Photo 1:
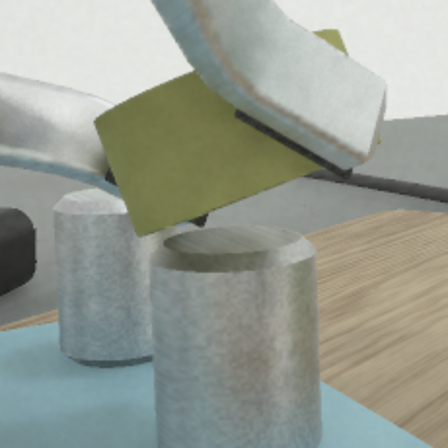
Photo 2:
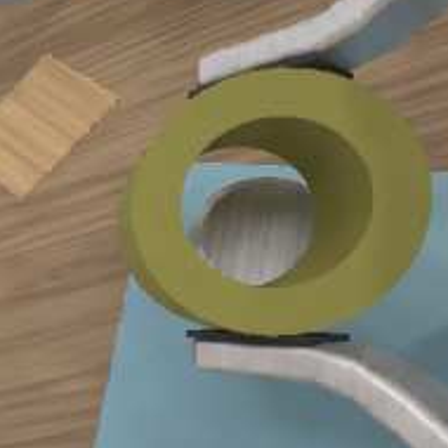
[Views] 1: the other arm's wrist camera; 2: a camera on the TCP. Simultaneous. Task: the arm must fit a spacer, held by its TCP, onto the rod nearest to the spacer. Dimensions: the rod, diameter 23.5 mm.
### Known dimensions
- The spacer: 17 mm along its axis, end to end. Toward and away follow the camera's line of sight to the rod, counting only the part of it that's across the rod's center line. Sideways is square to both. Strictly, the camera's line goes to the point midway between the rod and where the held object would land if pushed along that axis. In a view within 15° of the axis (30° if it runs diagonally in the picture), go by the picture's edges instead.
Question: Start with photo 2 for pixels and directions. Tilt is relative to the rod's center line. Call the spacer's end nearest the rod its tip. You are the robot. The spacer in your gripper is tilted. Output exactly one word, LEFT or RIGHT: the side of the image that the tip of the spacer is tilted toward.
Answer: LEFT
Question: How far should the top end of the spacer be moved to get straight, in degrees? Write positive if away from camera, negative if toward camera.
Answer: +13°
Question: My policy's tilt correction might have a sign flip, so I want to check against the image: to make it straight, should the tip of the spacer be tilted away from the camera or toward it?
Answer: The tip should be tilted toward the camera.
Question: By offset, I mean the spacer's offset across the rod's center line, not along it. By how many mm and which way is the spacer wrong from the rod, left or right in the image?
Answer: 5.0 mm left
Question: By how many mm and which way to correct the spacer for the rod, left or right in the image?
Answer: 5.0 mm right
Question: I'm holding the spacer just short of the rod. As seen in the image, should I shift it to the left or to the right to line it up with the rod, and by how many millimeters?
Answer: To the right, 5.0 mm
